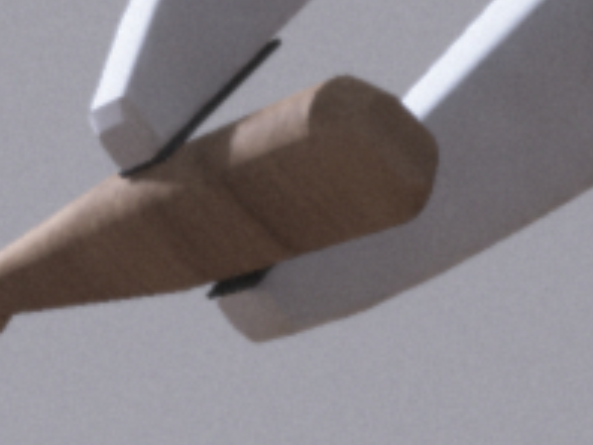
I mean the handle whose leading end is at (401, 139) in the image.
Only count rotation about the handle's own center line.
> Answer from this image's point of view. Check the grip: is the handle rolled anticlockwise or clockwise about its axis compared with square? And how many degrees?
Anticlockwise, 10.2°

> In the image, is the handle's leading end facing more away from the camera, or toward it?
Toward

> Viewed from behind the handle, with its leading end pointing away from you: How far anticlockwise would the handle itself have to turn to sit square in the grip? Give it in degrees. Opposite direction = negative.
10.2

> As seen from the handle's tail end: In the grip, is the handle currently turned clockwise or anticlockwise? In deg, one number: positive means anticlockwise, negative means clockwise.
-10.2
